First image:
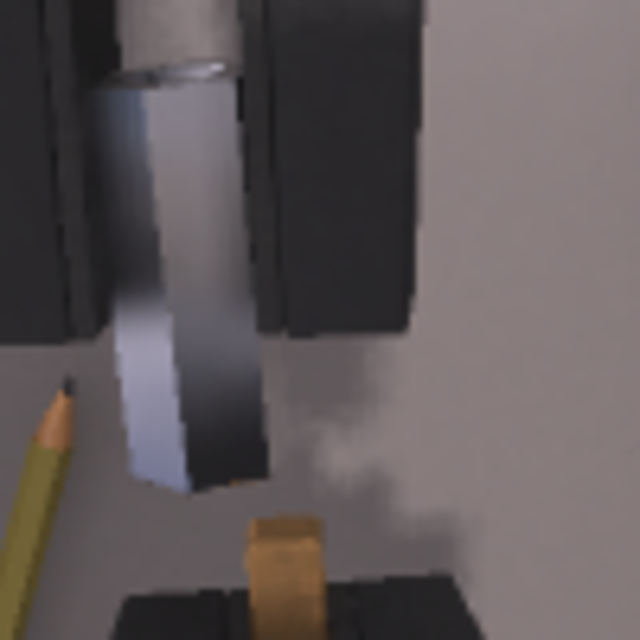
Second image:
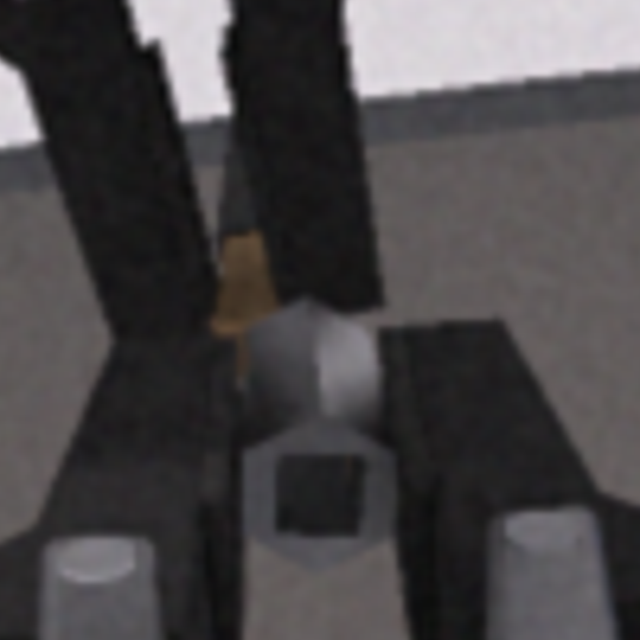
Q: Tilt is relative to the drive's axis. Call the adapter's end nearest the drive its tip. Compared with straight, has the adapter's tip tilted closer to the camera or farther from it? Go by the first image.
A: Farther from the camera.
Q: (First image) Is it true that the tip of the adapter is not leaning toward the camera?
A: Yes
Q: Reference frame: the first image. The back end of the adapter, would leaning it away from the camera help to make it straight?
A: Yes
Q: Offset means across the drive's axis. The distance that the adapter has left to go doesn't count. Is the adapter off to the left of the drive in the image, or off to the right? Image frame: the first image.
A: It's off to the left.
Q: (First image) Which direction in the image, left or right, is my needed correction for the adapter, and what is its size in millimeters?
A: Right, 5.5 mm
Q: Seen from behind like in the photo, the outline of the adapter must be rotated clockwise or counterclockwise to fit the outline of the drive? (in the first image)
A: counterclockwise
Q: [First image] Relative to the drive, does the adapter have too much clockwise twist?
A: Yes.
